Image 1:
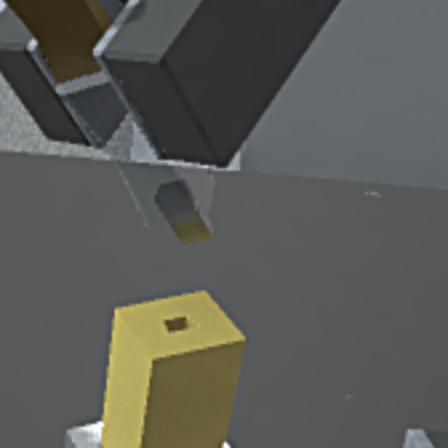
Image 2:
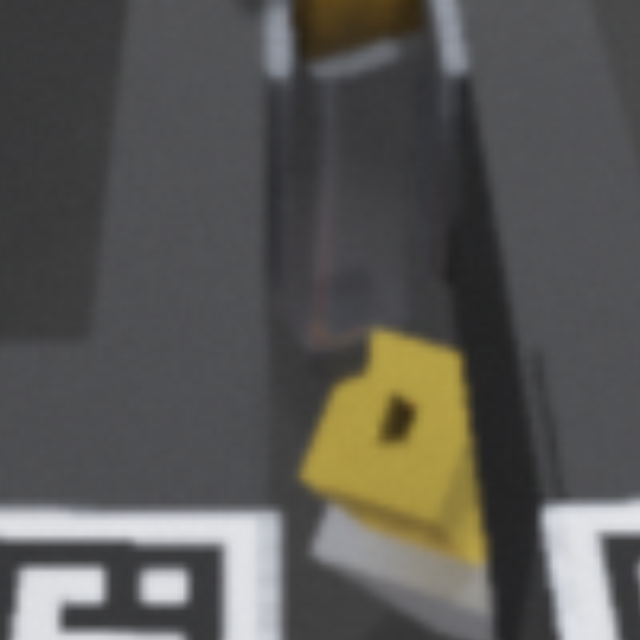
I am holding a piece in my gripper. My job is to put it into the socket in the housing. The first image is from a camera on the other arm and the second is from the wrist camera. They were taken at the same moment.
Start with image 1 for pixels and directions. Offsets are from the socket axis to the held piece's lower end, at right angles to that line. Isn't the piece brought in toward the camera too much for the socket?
Yes

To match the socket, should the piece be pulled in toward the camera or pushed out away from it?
Pushed out

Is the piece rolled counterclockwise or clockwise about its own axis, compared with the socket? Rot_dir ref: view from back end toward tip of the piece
Clockwise

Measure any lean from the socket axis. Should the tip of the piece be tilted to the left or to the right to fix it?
The tip should be tilted to the left.

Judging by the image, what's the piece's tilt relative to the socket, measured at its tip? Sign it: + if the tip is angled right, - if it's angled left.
29°

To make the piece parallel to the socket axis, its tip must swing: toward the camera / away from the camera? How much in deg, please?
18° toward

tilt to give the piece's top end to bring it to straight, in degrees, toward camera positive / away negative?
-18°
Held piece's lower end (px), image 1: (199, 234)
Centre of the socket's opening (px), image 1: (179, 323)
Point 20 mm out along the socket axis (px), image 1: (195, 221)
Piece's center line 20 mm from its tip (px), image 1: (145, 148)
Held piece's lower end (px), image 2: (341, 372)
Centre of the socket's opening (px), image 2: (396, 421)
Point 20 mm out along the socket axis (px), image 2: (354, 372)
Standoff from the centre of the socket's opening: 18.6 mm
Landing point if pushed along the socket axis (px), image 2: (382, 417)
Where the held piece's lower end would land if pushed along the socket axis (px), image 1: (184, 328)
